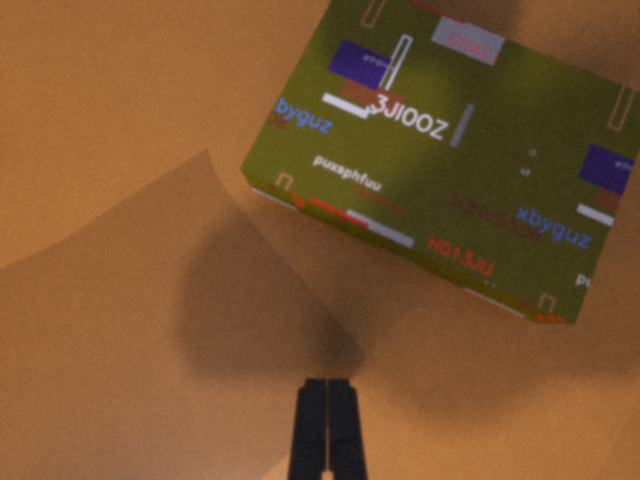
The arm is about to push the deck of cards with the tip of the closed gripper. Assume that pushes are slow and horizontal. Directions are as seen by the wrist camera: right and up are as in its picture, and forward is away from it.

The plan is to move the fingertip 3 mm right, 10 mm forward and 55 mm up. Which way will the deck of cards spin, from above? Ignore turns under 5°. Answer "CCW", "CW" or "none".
CW
